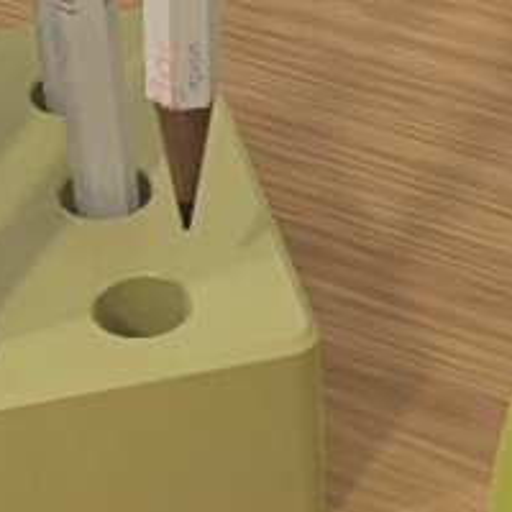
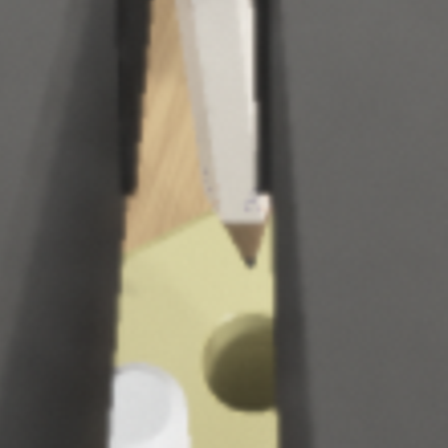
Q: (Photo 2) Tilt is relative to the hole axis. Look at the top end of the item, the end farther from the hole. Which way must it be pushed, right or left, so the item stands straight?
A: Right
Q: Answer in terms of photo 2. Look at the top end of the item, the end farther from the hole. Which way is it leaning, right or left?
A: Left
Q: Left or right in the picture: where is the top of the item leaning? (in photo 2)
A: Left
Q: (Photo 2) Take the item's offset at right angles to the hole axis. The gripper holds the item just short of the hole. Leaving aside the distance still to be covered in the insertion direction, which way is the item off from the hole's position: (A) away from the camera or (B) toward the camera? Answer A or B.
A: A
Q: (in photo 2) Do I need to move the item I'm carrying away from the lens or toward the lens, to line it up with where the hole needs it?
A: I need to move it toward the lens.
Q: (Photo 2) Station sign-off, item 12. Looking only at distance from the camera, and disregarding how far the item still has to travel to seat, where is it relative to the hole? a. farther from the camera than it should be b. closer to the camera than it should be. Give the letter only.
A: a
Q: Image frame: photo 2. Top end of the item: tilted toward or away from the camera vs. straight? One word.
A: away
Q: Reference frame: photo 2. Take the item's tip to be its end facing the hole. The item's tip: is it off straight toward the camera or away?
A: Toward, by 3°.
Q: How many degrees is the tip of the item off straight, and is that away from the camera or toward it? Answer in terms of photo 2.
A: 3°, toward the camera
